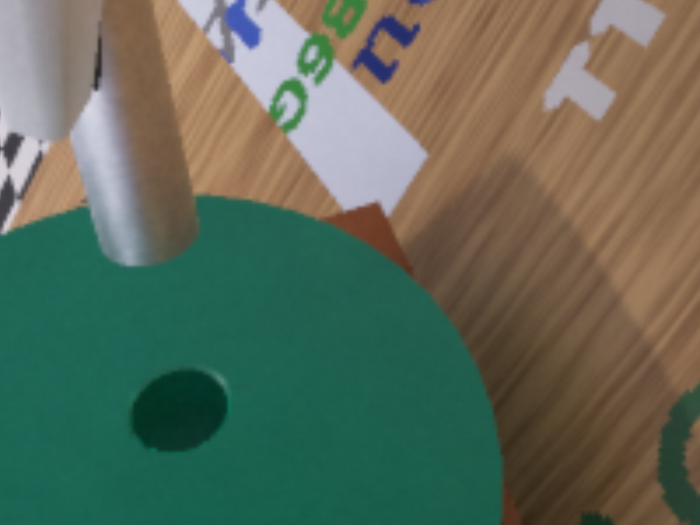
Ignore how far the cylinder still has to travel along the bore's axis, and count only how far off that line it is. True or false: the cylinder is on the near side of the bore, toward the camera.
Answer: False
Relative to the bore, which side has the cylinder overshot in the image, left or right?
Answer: Right
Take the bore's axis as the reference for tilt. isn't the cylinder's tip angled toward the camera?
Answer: yes
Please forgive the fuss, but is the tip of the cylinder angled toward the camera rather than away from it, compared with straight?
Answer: Yes
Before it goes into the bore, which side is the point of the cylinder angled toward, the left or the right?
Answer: It's angled toward the left.
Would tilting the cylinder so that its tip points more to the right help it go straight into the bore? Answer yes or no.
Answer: yes
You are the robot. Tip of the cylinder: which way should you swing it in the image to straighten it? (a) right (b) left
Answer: a
